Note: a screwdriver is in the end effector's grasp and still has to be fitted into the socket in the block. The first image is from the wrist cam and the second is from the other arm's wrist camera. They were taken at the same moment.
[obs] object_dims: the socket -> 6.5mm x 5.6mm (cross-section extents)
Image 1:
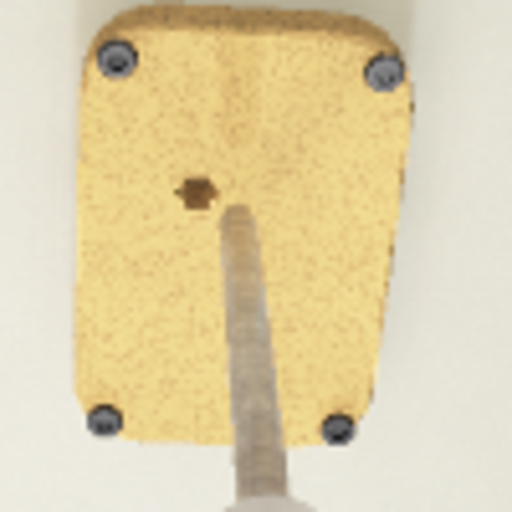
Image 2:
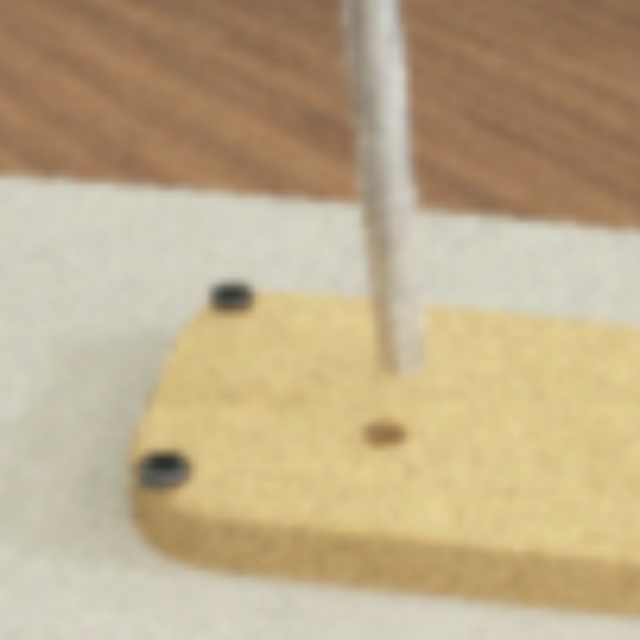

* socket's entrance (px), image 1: (197, 192)
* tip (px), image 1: (237, 219)
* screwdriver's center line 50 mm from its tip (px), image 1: (252, 382)
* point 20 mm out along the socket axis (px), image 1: (198, 261)
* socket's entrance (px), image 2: (380, 432)
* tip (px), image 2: (401, 367)
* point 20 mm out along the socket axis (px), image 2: (388, 279)
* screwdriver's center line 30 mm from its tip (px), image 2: (381, 130)
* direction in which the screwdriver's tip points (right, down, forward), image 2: [0.09, 0.83, 0.54]
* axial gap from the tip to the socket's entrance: 0.5 cm
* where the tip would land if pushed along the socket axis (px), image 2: (399, 405)
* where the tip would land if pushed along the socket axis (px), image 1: (236, 202)
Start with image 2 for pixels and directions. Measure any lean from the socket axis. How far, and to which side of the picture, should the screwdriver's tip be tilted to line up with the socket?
7.0° to the left
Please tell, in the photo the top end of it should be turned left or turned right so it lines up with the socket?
right
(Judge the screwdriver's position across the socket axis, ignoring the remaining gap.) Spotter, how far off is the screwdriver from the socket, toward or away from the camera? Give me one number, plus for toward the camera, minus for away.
-6 mm
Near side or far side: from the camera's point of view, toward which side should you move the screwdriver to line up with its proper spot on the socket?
Near side
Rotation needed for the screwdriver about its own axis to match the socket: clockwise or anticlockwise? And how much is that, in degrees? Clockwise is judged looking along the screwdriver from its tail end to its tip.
Can't tell exactly from this view: probably between 23.0° clockwise and 9.0° anticlockwise. A closer look or another angle would help.
